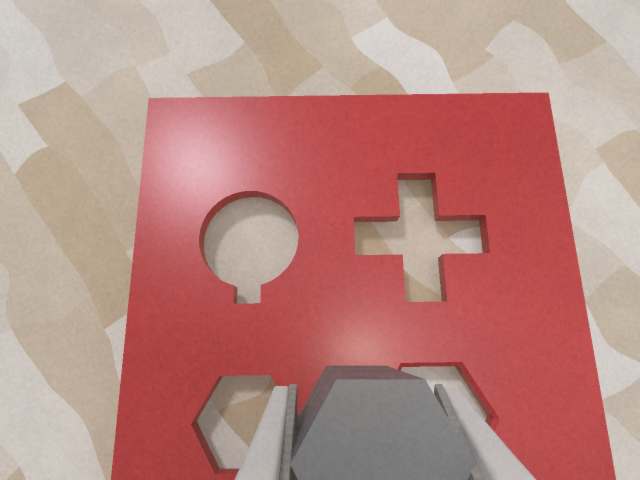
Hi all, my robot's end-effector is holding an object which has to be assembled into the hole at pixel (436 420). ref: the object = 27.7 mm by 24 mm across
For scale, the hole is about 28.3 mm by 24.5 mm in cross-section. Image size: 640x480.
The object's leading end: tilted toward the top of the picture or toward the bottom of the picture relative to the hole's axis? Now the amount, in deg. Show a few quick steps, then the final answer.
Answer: Leading end at [356, 420]
30 mm back along its center line: [378, 456]
If it were straight, that would be at [372, 449]
The difference has a component of 7.3 px toward the bottom of the picture
At about 6.93 px/mm, that's 7.3 / 6.93 = 1.1 mm
Its back end leans asin(1.1 / 30) = 2° that way, so its leading end points toward the top of the picture
=> Up, 2°
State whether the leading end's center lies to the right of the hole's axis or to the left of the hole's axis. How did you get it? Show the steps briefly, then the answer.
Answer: Leading end at [356, 420], hole at [436, 420]
Gap along the axis ≈ 5.9 mm
Pushed straight in, it lands at [354, 416]
Its miss has a component of 81.0 px to the left
Scale that way ≈ 4.17 px/mm
Offset = 81.0 / 4.17 = 19.4 mm
=> Left
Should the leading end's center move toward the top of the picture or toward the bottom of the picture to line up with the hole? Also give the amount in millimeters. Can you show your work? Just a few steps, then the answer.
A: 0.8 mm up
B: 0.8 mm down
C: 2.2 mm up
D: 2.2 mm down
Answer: Leading end at [356, 420], hole at [436, 420]
Gap along the axis ≈ 5.9 mm
Pushed straight in, it lands at [354, 416]
Its miss has a component of 3.5 px toward the top of the picture
Scale that way ≈ 4.49 px/mm
Offset = 3.5 / 4.49 = 0.8 mm
=> B
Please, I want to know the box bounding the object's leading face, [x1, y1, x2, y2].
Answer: [299, 365, 414, 478]
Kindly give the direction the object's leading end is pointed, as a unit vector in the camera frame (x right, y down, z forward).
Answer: [-0.03, 0.22, 0.97]
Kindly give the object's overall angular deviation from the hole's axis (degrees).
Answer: 3°
